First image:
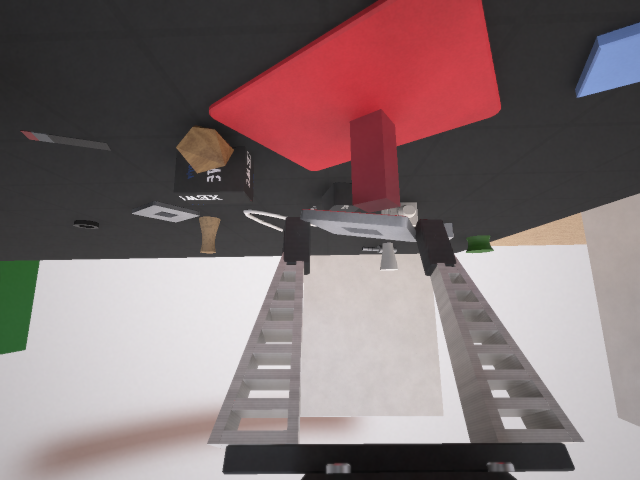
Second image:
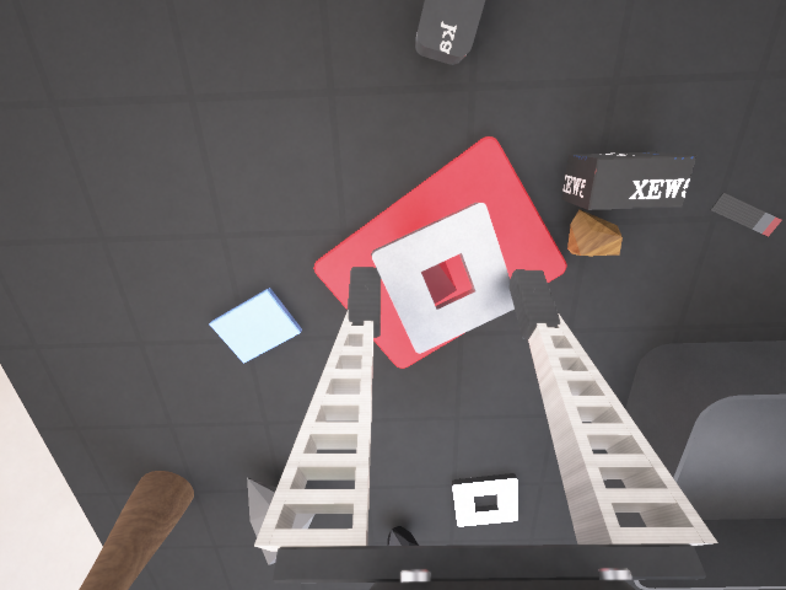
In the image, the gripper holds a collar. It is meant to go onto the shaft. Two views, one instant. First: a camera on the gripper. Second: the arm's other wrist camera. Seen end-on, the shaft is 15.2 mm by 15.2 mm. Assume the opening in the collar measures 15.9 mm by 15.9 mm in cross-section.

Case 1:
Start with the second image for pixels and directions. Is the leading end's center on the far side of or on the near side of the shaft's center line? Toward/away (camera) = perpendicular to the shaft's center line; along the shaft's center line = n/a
near side
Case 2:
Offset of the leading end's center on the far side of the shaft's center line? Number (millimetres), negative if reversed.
-4
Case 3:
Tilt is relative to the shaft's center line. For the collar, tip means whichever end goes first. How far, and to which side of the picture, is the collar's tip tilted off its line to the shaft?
11° to the left
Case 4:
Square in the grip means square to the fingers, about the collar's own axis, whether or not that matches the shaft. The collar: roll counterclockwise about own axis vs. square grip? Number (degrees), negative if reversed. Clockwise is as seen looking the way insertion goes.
25
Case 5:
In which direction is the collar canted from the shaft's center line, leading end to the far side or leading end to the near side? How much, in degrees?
far side, 3 deg
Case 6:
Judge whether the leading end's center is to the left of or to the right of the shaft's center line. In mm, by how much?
right, 6 mm
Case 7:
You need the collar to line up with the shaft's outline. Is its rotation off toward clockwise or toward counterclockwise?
It's off toward clockwise.
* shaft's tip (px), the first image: x=376, y=205
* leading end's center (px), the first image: x=363, y=222
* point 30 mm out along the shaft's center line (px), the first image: x=380, y=276
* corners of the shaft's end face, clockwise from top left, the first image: x=352, y=205, x=386, y=197, x=400, y=206, x=368, y=212
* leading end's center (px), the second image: x=445, y=278
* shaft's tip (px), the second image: x=430, y=286
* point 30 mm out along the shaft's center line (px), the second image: x=438, y=323
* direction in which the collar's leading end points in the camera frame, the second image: [-0.16, -0.30, 0.94]
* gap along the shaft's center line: 6 mm
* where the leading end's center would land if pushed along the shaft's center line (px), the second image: x=443, y=273
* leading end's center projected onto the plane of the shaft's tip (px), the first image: x=363, y=209
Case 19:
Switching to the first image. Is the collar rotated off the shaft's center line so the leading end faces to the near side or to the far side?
near side
